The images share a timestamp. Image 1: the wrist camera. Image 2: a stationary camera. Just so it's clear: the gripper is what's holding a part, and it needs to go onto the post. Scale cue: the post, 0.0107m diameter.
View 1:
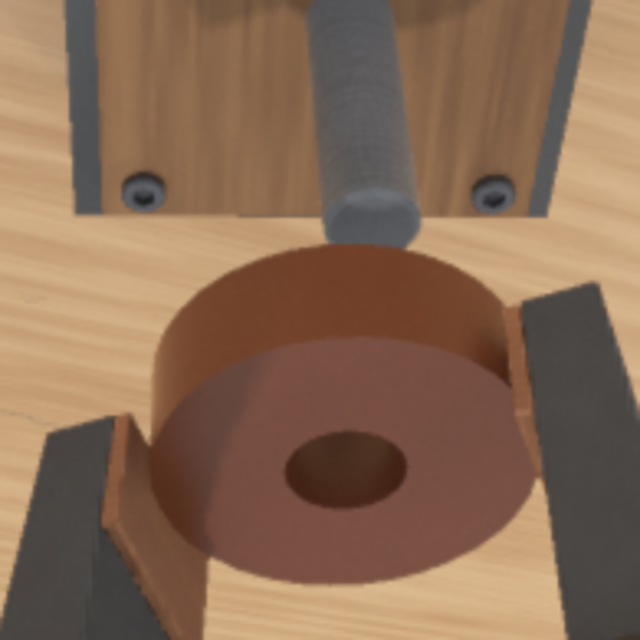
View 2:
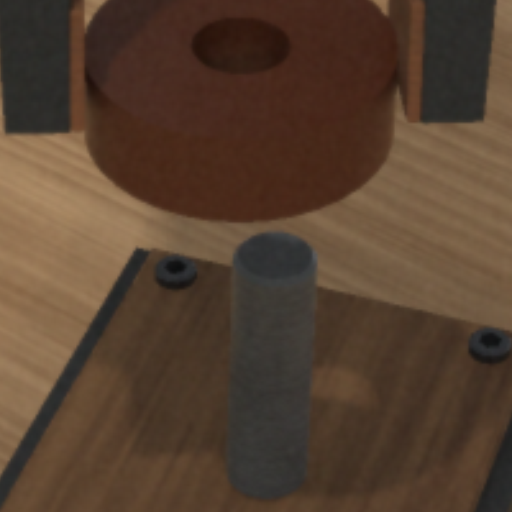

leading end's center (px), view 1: [339, 376]
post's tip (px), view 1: [372, 229]
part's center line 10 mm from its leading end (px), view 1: [344, 453]
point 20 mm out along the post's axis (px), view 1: [388, 369]
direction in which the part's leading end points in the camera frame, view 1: [-0.05, -0.72, 0.69]
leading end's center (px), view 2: [239, 127]
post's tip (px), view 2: [275, 255]
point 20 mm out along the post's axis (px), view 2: [280, 126]
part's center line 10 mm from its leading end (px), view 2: [240, 60]
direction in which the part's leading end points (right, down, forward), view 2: [-0.06, 0.86, 0.51]
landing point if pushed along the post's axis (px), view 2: [235, 253]
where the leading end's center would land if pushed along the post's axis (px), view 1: [327, 238]

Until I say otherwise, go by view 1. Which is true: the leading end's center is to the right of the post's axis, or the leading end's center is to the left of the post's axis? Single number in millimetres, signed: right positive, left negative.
-4.9

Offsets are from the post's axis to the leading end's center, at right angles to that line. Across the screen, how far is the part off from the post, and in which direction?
4.9 mm to the left

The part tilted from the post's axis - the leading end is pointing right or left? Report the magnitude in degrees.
1 deg right

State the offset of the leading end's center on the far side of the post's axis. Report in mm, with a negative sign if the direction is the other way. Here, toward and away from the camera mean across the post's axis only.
0.7

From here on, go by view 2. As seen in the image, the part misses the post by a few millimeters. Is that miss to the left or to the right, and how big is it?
To the left, 5.0 mm
